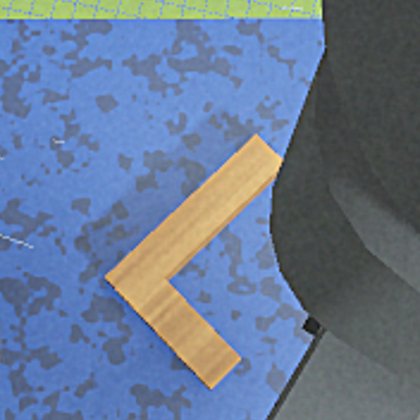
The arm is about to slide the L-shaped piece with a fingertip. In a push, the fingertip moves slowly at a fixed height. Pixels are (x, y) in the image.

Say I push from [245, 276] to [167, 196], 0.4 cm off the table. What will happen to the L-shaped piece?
It slides, and turns counterclockwise by about 20° (seen from above).
